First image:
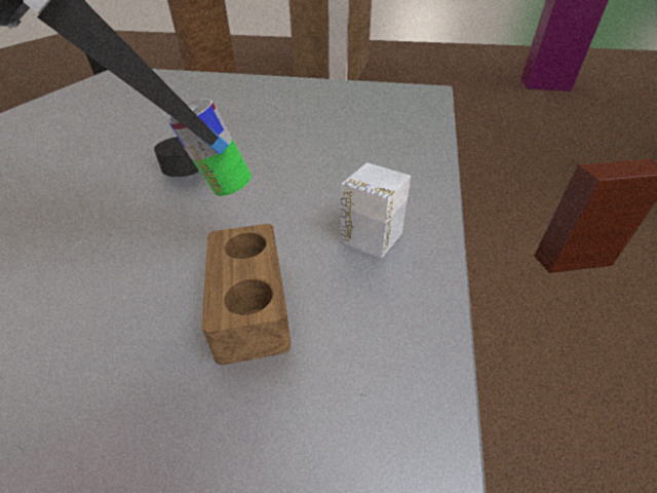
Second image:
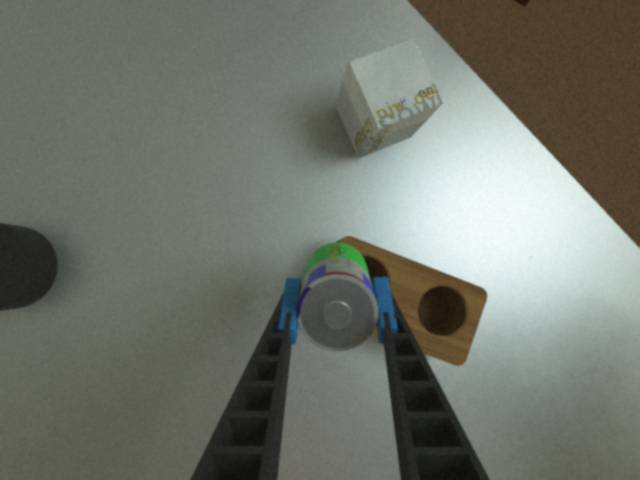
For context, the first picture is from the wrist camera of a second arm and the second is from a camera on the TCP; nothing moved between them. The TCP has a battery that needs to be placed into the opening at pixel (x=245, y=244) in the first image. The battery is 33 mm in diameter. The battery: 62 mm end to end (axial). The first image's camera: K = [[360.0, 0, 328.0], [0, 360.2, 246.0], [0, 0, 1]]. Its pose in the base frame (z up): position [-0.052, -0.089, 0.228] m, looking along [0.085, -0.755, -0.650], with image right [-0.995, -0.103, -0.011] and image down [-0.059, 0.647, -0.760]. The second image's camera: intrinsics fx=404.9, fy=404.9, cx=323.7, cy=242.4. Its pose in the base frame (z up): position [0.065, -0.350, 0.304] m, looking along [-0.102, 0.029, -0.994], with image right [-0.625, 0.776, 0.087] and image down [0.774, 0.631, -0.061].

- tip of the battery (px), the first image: (232, 183)
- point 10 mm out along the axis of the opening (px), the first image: (243, 234)
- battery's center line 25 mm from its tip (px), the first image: (216, 155)
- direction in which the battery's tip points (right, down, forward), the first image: [0.30, 0.69, 0.66]
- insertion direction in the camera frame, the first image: [0.01, 0.76, 0.65]
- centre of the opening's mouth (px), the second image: (364, 281)
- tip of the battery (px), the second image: (336, 271)
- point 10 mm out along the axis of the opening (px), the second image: (367, 281)
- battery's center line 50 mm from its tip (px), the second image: (337, 304)
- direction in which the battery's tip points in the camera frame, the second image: [0.03, -0.21, 0.98]
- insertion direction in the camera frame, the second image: [-0.09, 0.06, 0.99]
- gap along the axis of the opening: 43.6 mm
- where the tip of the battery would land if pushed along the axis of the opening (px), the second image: (328, 271)
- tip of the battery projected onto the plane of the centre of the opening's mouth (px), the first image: (241, 227)

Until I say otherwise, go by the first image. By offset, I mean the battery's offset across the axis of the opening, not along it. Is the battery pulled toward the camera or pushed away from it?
pushed

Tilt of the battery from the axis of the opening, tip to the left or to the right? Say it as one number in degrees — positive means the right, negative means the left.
17

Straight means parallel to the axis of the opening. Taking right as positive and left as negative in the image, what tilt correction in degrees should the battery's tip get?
-17°
